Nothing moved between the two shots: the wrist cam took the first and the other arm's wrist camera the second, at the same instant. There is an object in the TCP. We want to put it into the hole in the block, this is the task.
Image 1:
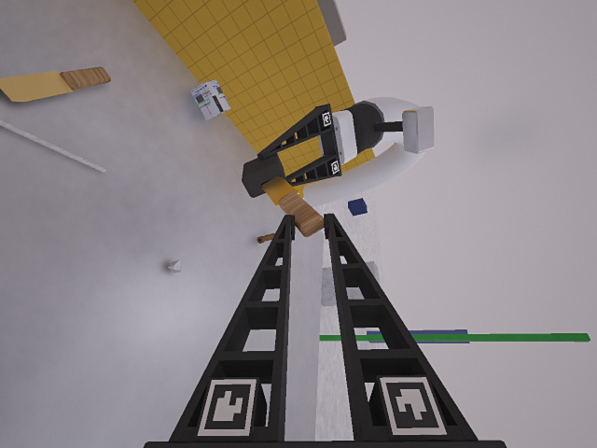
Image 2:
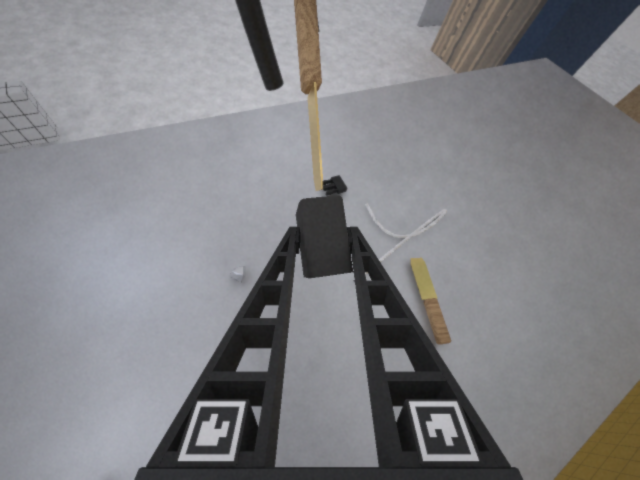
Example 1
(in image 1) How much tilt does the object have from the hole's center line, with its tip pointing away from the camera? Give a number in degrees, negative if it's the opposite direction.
5.5
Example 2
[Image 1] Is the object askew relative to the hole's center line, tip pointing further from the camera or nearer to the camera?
Further
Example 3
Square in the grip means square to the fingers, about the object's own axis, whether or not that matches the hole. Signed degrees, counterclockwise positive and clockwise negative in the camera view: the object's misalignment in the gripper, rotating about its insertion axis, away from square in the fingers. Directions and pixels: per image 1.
22.5°
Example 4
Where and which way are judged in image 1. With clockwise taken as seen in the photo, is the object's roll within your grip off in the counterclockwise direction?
Yes
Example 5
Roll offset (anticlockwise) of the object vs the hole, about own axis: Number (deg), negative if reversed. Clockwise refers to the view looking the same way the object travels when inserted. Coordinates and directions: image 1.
2.4
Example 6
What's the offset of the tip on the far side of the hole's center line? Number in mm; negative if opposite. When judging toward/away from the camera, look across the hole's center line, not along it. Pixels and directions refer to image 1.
-3.2
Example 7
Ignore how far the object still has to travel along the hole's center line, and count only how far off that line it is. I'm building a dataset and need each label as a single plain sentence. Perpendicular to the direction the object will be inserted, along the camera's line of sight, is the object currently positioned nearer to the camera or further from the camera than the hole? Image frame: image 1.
It is positioned nearer to the camera.
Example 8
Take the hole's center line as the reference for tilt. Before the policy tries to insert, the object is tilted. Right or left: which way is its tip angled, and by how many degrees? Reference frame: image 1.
Left, 12.5 degrees
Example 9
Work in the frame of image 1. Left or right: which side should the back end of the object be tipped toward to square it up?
Left
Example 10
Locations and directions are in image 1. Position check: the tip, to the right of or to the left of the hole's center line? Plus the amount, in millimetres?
Left, 1.0 mm
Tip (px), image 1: [270, 180]
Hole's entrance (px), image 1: [271, 180]
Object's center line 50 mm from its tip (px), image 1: [284, 195]
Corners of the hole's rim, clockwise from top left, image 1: [260, 183], [280, 175], [281, 177], [261, 185]
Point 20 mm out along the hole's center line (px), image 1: [271, 188]
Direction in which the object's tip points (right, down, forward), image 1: [-0.34, -0.41, 0.85]
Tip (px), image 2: [318, 190]
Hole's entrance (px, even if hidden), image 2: [315, 202]
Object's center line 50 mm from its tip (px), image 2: [312, 109]
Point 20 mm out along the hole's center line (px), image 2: [311, 172]
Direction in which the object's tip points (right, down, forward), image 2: [0.07, 0.99, 0.14]
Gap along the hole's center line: 7.9 mm
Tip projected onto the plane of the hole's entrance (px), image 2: [320, 202]
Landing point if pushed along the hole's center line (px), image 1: [269, 177]
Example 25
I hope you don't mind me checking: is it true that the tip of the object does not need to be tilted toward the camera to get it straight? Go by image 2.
No
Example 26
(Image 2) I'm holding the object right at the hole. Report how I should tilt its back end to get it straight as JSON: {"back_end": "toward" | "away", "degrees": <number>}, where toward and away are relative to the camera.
{"back_end": "away", "degrees": 13.2}
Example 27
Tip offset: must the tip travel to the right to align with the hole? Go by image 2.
No
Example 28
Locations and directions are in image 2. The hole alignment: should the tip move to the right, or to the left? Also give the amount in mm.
Left, 3.3 mm
